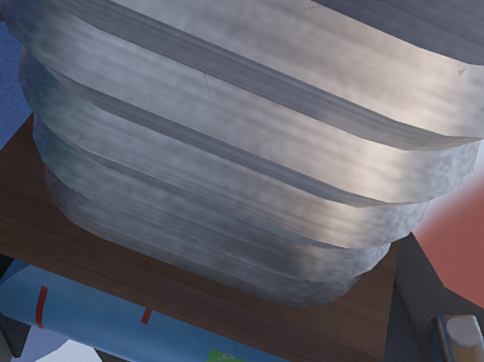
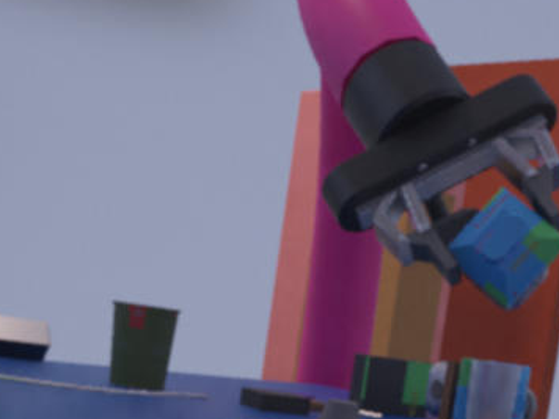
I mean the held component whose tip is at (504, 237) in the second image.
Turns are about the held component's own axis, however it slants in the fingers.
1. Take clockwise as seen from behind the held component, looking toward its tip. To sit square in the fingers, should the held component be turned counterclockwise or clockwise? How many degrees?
19° counterclockwise

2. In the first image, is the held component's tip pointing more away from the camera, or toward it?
away

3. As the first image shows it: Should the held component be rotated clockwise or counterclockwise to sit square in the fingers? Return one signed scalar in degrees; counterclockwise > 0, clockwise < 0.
19

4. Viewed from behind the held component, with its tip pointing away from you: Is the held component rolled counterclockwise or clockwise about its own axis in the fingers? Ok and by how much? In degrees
19° clockwise
